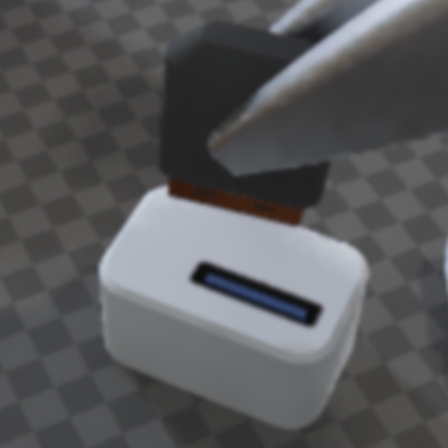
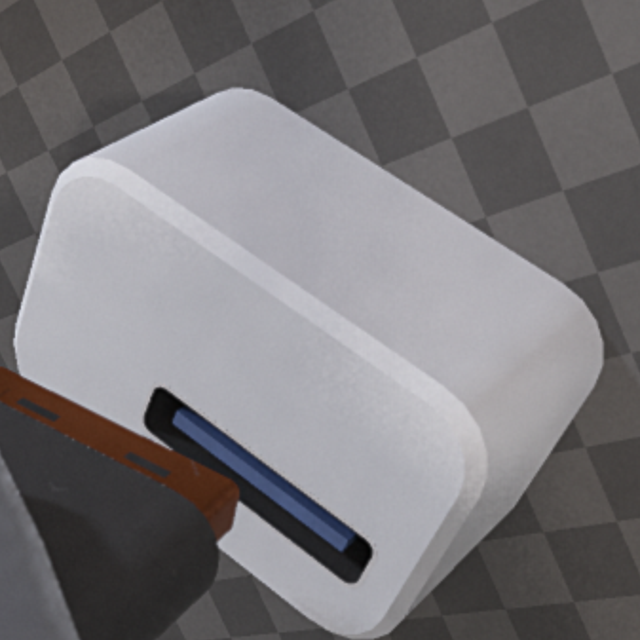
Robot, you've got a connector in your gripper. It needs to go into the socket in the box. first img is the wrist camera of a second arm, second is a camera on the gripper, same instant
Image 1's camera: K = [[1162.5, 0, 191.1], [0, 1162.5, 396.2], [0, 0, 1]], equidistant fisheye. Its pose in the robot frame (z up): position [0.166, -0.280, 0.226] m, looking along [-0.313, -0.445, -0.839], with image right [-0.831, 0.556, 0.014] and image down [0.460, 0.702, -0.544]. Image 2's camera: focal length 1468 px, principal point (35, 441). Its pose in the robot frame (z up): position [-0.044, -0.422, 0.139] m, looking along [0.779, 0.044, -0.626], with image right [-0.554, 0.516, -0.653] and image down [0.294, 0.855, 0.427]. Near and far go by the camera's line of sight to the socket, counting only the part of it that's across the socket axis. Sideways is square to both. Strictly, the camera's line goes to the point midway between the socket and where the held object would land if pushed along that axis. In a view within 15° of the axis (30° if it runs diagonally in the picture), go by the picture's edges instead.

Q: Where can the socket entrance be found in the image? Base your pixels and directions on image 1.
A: (255, 293)
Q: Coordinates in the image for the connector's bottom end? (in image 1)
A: (235, 202)
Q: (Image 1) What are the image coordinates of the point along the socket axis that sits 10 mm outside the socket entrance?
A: (258, 264)
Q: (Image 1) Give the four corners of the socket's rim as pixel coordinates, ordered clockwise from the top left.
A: (200, 259), (324, 306), (313, 329), (187, 280)
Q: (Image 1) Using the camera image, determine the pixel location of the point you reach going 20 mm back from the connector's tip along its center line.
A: (246, 134)
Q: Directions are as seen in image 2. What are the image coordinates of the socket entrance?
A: (253, 483)
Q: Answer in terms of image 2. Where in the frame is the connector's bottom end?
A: (110, 445)
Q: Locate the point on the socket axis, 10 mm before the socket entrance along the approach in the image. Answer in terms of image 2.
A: (198, 526)
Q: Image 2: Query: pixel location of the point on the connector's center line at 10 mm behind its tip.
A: (49, 492)
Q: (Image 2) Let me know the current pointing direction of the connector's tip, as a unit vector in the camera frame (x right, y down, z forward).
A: [0.60, -0.43, 0.67]
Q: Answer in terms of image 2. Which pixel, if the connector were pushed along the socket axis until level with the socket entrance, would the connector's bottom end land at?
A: (208, 378)
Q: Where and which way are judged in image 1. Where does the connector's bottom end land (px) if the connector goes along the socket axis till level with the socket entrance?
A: (232, 252)
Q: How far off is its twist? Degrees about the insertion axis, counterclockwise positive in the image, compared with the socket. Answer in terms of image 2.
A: +11
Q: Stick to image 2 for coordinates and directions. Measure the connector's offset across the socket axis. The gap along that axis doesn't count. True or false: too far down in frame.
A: False
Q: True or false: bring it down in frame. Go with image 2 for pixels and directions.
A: True
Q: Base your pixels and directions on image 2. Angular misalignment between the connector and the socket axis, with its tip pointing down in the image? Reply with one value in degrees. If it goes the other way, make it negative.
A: -2
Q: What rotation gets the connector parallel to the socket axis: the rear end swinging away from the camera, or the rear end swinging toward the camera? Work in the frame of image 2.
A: Away
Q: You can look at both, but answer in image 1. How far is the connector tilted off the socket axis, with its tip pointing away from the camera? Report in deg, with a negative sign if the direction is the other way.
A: -1
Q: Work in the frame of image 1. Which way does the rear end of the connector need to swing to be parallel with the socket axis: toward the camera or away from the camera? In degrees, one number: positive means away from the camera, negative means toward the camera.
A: -1
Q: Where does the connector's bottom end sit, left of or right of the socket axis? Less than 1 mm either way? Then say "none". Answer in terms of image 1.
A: Left
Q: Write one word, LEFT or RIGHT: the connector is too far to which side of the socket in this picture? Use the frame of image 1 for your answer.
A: LEFT
